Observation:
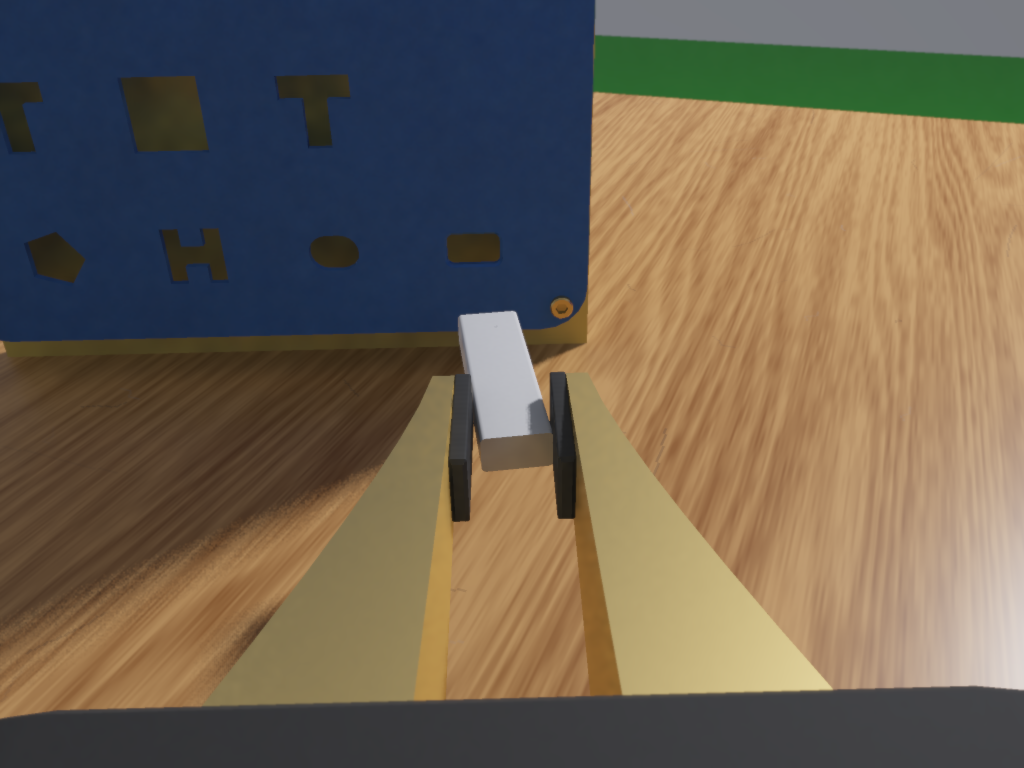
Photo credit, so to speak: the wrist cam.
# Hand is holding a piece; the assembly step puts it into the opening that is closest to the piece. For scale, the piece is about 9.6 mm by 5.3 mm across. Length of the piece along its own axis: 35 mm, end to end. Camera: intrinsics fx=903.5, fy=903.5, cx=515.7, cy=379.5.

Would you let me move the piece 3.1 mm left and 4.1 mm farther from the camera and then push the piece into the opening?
Not yet. Tilt the piece's rear end 7° left, pivoting on its tip. Then make that move, and guide it straight in.
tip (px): (487, 327)
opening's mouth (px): (473, 250)
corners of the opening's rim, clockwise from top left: (445, 235), (499, 234), (500, 264), (447, 265)
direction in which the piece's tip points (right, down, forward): [-0.14, -0.51, 0.85]
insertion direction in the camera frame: [-0.02, -0.51, 0.86]
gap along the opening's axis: 42.2 mm
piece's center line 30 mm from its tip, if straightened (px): (485, 430)
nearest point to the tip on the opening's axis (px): (467, 348)
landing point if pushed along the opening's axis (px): (489, 232)
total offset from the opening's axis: 5.2 mm
